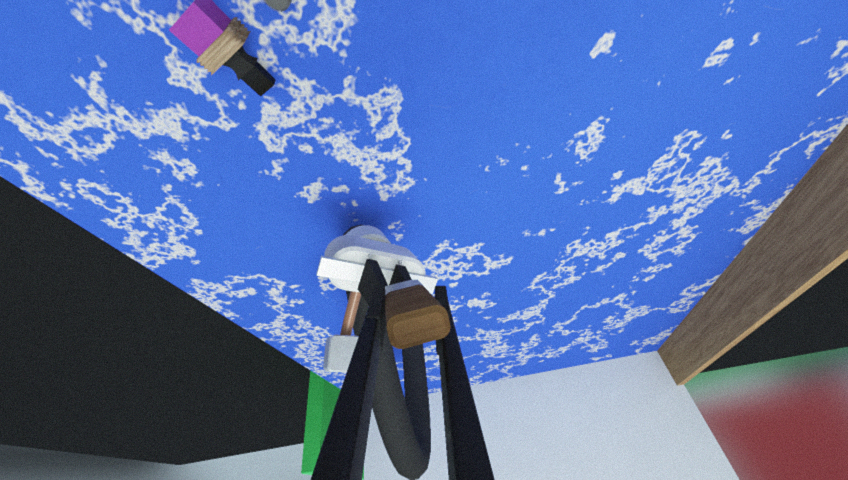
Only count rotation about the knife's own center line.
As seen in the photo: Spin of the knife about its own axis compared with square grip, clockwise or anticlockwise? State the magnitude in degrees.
Anticlockwise, 13°
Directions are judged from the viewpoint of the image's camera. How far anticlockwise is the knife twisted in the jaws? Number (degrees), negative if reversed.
+13
